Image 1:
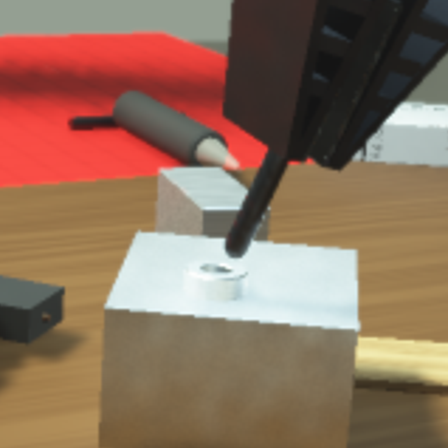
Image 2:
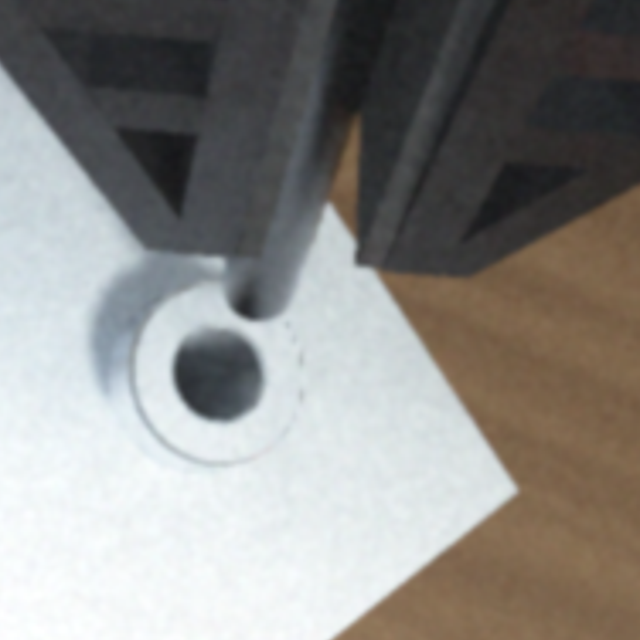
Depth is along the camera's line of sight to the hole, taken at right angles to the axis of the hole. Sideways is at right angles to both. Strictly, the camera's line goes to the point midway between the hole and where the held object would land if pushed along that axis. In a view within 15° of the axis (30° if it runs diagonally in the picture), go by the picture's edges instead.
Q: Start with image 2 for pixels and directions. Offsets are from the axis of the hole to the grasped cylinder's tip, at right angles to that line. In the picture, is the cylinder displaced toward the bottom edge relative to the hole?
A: No
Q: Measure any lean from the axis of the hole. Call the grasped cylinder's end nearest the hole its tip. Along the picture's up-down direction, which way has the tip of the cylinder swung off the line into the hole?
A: Downward
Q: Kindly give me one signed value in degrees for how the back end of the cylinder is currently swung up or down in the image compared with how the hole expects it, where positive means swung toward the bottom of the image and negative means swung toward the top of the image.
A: -20°
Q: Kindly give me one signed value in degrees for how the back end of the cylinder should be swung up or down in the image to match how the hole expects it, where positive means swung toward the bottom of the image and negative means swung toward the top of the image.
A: +20°
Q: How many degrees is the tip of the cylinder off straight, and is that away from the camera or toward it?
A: 5°, away from the camera
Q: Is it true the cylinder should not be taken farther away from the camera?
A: Yes
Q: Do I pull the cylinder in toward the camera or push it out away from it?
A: Pull it in toward the camera, 3 mm.
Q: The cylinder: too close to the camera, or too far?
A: Too far
